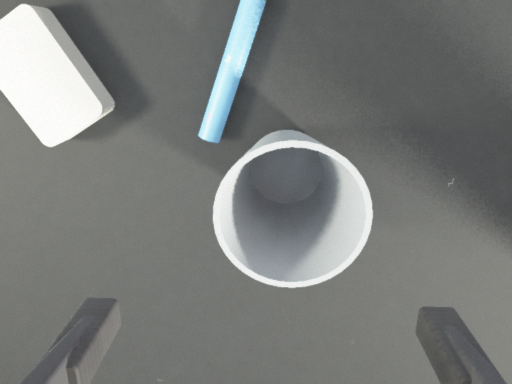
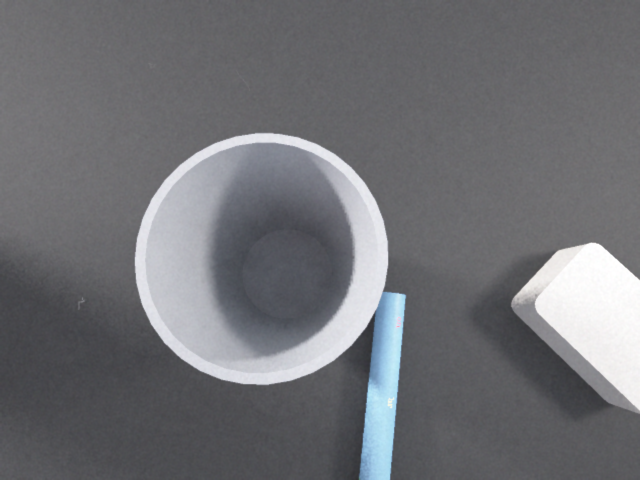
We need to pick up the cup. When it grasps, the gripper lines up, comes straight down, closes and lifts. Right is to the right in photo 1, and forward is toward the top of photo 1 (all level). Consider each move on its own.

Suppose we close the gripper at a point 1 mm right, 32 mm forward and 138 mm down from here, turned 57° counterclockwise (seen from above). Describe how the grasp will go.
A finger hits the cup on the way in.

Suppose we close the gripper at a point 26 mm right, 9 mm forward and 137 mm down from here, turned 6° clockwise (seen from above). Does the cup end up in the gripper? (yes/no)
no

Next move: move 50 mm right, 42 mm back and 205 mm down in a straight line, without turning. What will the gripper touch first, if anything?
The cup

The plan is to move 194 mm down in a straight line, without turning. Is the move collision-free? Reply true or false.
false

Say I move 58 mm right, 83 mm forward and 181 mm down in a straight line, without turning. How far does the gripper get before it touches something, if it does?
All the way

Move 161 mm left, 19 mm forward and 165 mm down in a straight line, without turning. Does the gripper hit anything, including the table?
No.
